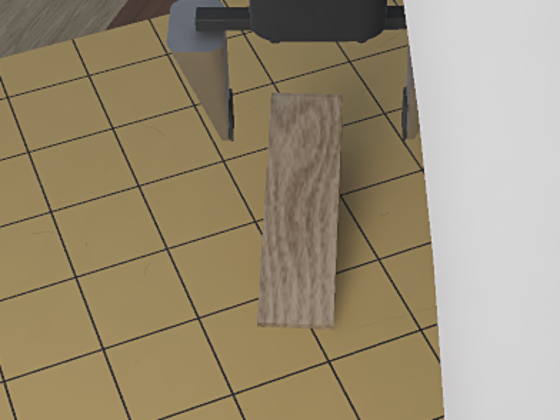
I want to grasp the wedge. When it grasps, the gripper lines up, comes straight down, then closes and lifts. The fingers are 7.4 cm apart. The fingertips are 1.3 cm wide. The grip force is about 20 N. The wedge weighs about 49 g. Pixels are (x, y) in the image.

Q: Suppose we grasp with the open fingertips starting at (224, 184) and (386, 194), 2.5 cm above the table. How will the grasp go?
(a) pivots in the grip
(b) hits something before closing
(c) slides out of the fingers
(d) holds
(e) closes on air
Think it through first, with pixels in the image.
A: Way in: clear.
The fingers overlap it by 0.4 cm from their tips.
Width at the pads: 3.2 cm
Once gripped, the pads press on it about 5° from head-on.
Weight: about 49 g
Center of mass: (303, 193), 0.6 cm horizontally from the middle of where it's gripped
The pads can hold that.
Answer: d
